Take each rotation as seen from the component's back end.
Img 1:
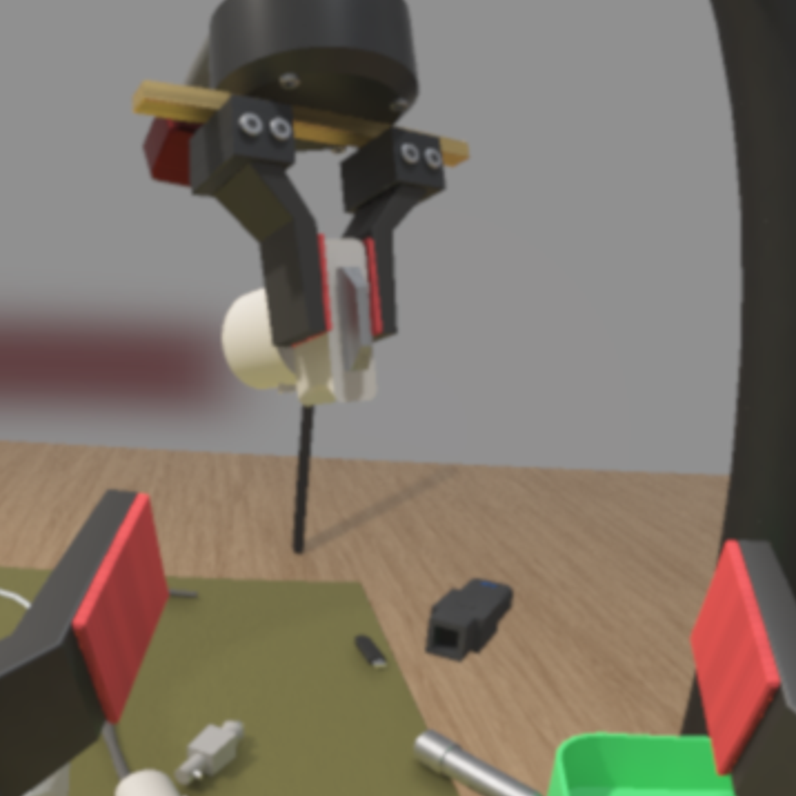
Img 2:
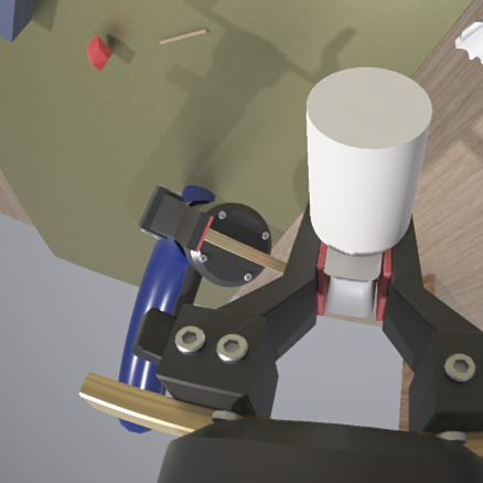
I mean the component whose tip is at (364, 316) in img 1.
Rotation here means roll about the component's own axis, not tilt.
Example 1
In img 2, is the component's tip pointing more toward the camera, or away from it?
away

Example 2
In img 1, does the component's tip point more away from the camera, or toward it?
toward

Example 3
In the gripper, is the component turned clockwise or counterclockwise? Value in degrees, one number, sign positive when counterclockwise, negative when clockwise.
-4

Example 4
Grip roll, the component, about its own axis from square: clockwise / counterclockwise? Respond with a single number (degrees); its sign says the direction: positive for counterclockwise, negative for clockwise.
-4
